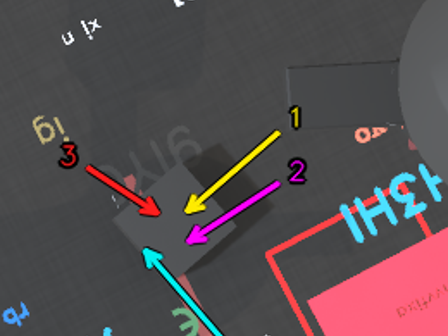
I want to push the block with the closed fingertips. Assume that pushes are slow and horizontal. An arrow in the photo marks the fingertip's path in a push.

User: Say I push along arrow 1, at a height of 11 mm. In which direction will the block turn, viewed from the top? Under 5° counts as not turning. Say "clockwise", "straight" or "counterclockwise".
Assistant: straight
